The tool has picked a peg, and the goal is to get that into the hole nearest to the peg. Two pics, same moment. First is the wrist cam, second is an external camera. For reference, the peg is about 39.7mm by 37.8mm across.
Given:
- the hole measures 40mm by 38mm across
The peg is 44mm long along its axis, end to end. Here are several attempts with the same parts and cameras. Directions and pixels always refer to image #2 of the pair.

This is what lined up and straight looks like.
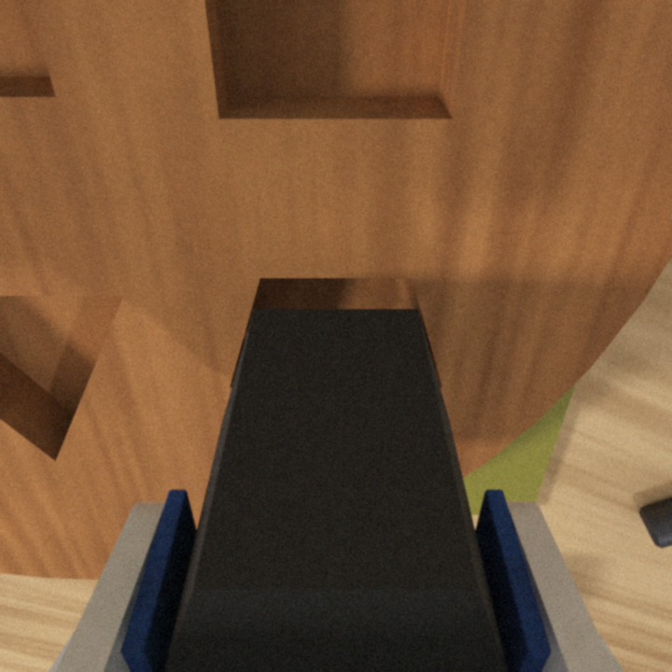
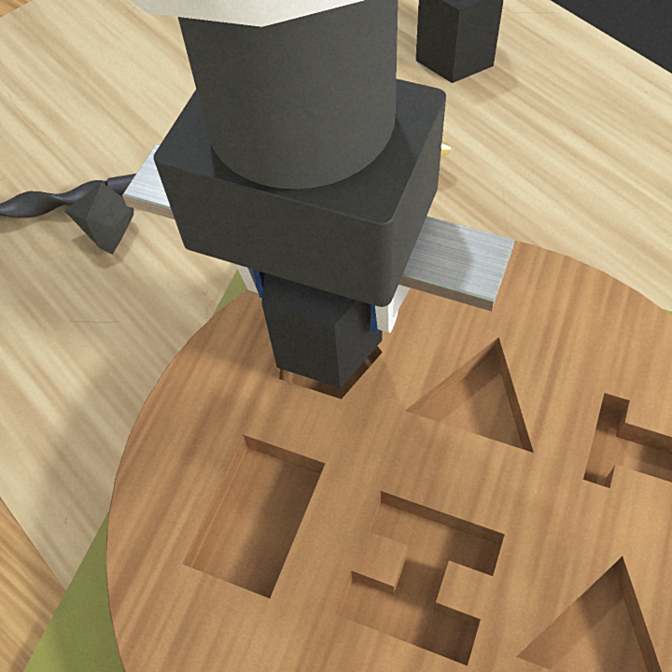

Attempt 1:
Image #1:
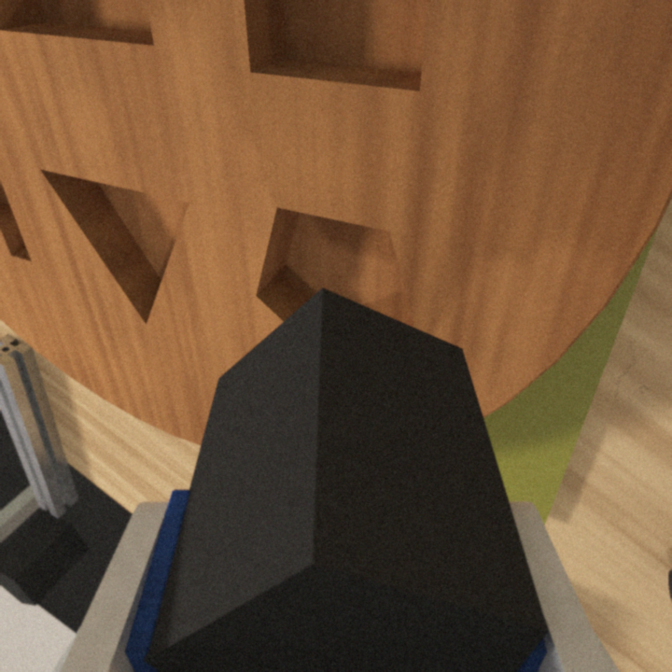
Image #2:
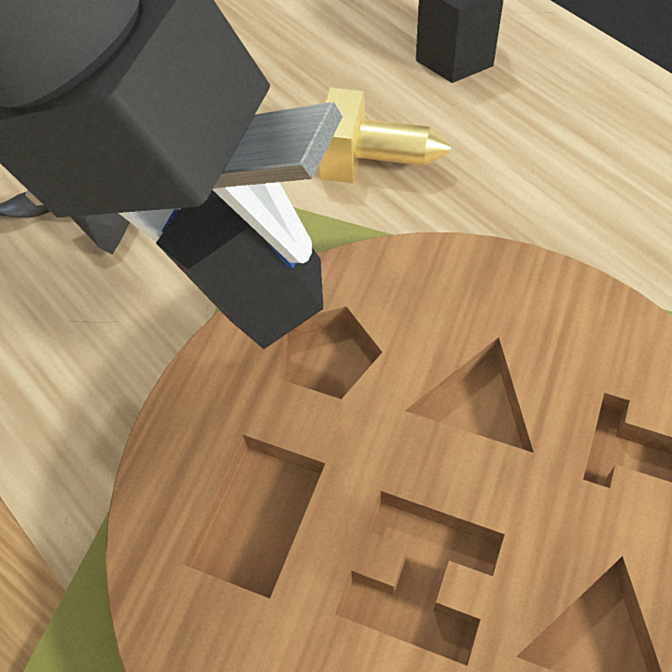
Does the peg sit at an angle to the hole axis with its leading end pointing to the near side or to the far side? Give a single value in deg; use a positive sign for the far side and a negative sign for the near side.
-13.2

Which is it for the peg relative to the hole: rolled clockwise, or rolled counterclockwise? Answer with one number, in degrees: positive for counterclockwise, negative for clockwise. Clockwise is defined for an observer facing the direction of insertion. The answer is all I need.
-27.0

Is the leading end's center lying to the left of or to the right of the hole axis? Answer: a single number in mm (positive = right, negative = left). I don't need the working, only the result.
-14.0

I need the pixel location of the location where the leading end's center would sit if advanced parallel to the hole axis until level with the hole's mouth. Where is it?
x=287, y=338
